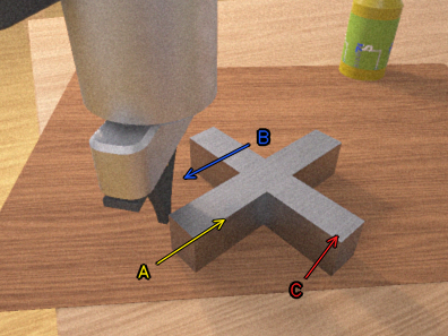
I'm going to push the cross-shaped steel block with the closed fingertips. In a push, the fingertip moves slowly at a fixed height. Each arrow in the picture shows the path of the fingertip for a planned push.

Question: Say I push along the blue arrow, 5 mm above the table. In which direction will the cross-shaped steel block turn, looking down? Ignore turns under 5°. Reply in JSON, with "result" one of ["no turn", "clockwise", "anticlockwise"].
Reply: {"result": "anticlockwise"}
